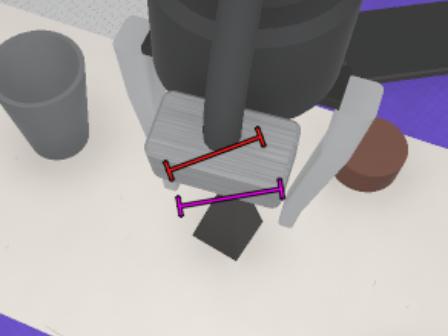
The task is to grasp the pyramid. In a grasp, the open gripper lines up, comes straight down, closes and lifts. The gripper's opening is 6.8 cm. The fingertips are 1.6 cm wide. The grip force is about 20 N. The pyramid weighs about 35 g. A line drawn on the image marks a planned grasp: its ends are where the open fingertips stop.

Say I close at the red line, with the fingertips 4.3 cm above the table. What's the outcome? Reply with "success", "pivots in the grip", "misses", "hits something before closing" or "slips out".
misses
